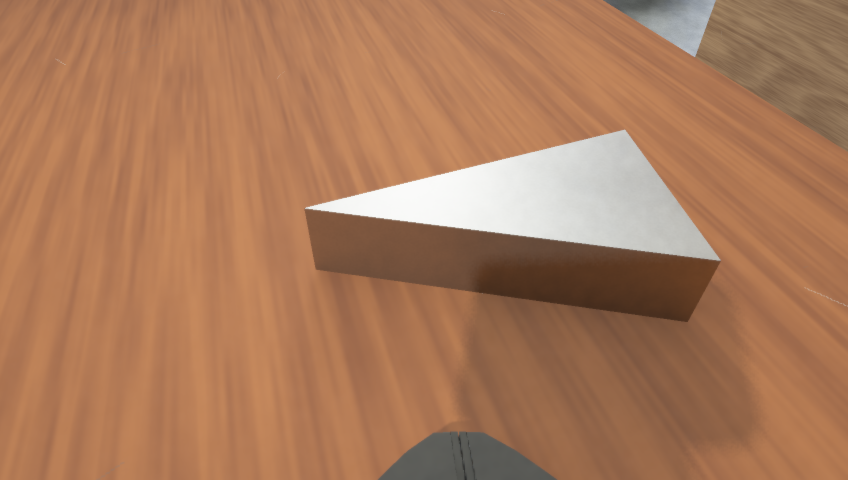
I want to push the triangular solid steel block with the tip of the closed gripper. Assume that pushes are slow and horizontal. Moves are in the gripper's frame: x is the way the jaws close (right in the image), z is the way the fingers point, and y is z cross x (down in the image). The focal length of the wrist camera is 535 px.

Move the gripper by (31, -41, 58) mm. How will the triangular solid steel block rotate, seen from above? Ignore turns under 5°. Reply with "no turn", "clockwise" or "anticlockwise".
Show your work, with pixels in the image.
The push goes from (458, 438) to (535, 239).
In the image, it goes mostly up.
The center of mass is at (543, 224).
The push's line passes through the center of mass.
Pushing up, through the center of mass, slides it with almost no turn.
Answer: no turn
